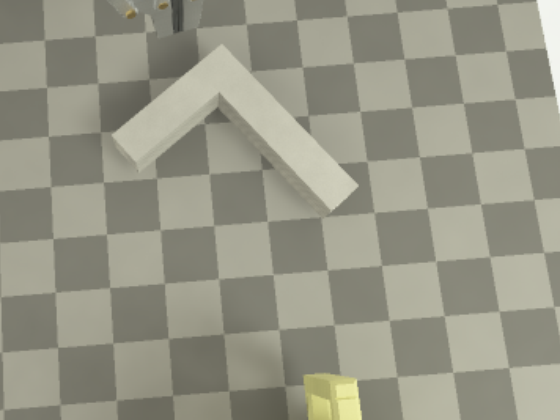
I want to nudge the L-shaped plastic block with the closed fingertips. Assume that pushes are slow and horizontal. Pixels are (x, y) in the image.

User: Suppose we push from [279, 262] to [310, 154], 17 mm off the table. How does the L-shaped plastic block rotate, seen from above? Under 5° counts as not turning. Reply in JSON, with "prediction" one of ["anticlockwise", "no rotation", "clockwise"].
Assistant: {"prediction": "anticlockwise"}

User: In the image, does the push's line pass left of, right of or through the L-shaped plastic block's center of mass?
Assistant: Right of it

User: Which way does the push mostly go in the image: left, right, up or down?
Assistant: up
